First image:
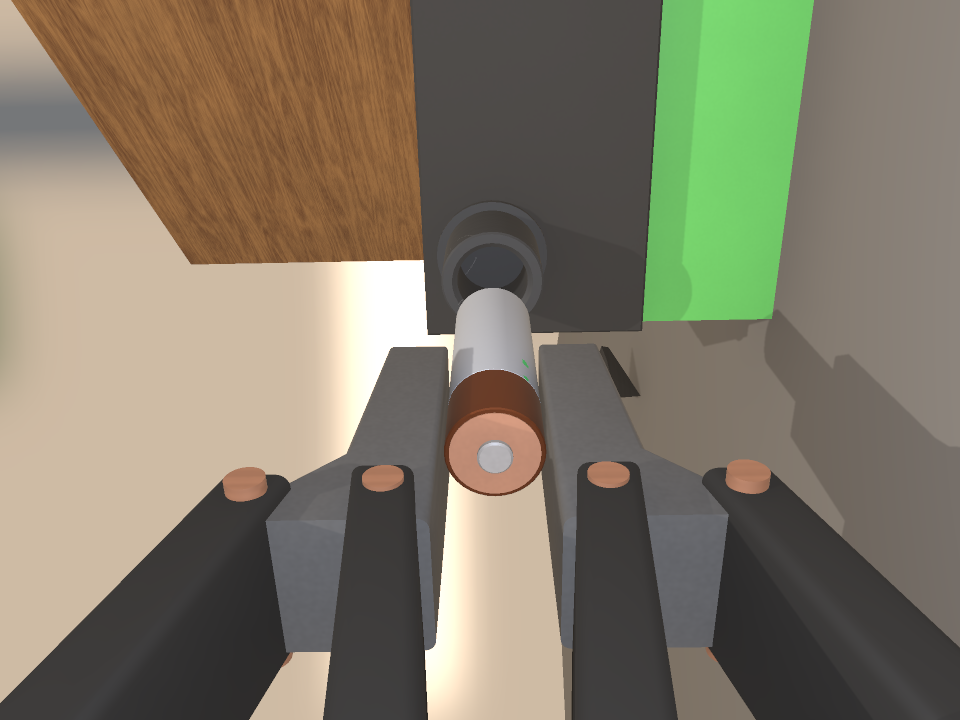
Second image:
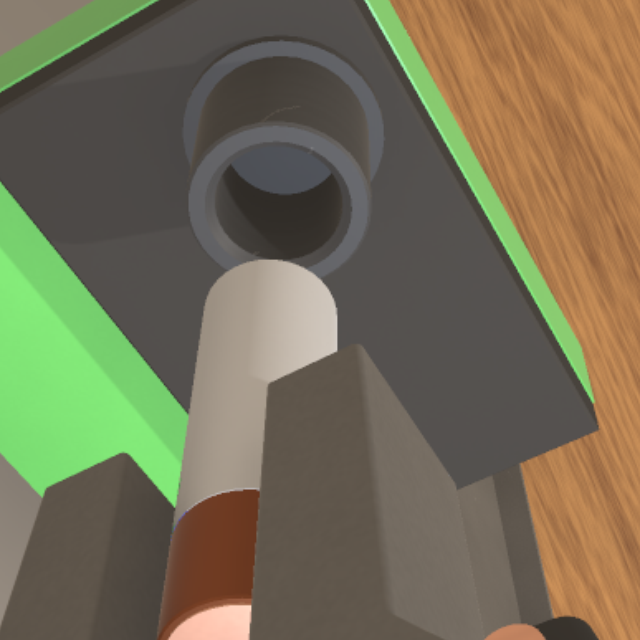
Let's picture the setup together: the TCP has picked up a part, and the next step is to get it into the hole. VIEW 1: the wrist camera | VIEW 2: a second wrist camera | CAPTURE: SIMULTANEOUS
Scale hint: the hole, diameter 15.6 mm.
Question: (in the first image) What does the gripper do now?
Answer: It's lined up and straight, so slide it straight in.
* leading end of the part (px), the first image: [492, 322]
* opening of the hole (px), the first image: [492, 282]
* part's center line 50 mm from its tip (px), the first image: [495, 454]
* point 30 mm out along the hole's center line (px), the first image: [493, 334]
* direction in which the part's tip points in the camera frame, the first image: [0.01, -0.41, 0.91]
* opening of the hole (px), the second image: [278, 209]
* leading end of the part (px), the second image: [270, 314]
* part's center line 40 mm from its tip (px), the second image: [251, 574]
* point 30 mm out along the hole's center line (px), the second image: [268, 350]
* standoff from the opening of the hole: 23.5 mm
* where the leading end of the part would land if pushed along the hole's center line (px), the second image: [278, 208]
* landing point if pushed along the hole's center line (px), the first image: [492, 282]
